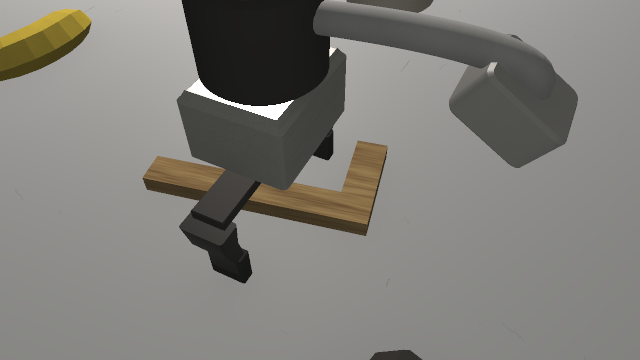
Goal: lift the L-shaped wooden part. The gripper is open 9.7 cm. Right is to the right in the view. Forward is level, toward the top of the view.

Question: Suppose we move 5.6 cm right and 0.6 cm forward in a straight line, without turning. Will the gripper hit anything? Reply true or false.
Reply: true
